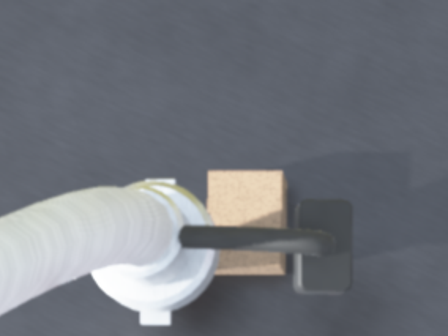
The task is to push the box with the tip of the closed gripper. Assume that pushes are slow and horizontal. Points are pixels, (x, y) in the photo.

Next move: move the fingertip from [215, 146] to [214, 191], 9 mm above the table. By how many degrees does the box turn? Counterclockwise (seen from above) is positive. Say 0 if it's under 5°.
12
